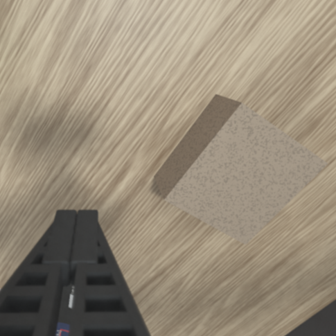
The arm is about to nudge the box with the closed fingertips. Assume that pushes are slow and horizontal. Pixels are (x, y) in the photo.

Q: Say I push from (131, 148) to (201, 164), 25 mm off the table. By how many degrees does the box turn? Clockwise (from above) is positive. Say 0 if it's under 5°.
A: 0
